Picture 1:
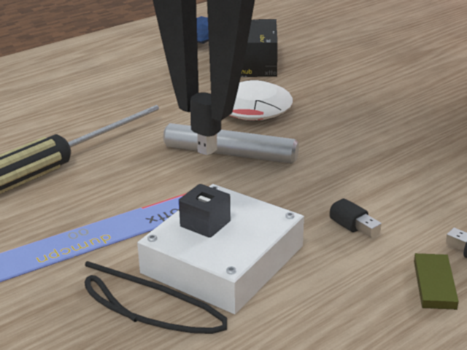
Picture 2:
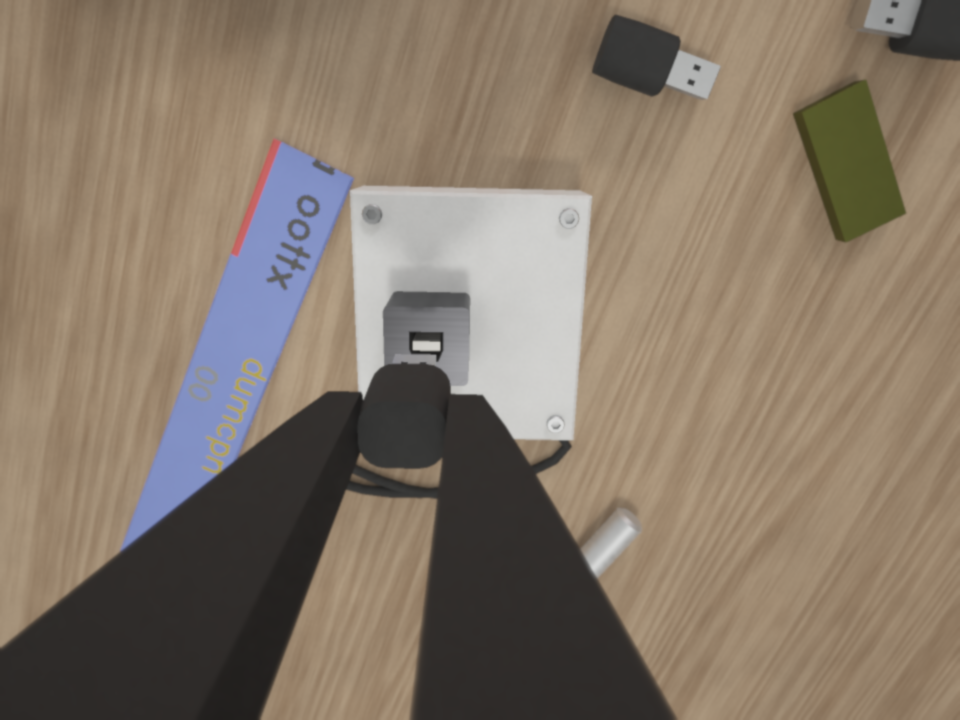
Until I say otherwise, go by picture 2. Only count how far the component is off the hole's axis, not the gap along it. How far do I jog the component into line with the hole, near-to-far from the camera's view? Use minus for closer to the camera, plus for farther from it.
+3 mm
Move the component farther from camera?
Yes
